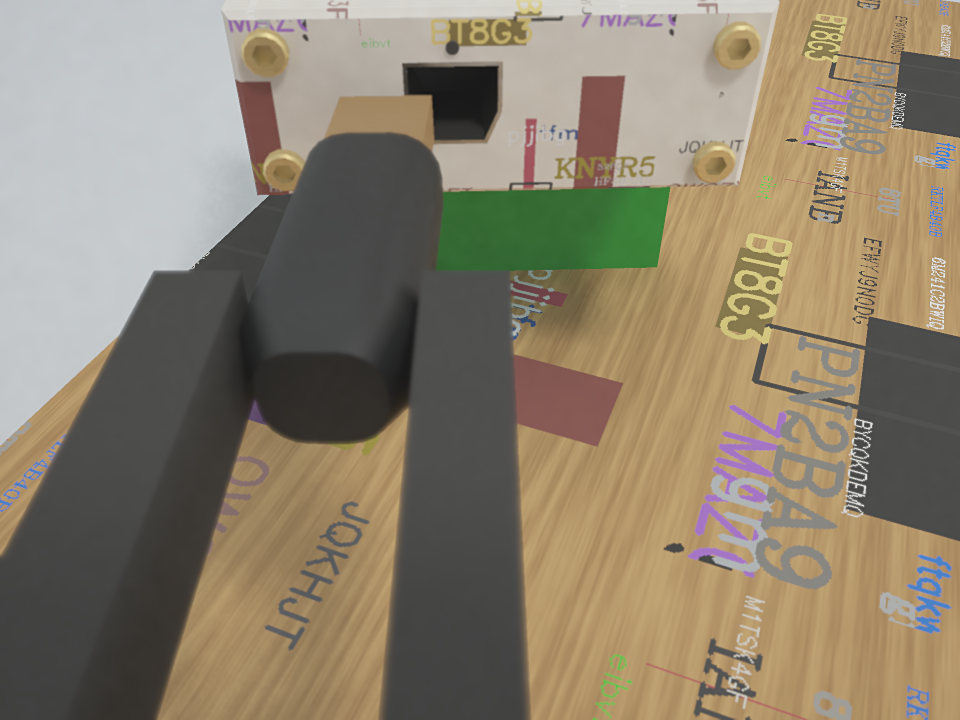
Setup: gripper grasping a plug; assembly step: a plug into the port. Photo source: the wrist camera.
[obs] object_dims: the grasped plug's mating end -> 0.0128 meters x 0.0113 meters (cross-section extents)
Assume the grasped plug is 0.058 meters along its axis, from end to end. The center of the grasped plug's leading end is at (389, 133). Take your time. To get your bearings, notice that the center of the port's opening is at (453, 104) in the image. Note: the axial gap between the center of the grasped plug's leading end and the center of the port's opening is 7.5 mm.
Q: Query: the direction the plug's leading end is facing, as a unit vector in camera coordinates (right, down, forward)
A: [0.03, -0.62, 0.78]
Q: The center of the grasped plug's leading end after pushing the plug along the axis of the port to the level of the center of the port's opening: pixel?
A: (391, 109)
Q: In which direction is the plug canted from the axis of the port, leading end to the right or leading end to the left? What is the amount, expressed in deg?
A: Right, 4°
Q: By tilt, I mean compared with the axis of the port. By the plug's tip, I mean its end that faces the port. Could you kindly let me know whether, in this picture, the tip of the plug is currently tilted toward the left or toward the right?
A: The tip is tilted toward the right.
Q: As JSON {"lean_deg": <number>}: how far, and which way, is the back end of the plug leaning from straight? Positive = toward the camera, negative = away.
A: {"lean_deg": 3}
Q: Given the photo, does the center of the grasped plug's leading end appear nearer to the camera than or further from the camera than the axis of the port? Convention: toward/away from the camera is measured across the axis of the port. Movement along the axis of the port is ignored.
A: Further
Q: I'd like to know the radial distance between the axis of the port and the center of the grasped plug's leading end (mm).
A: 9.4 mm
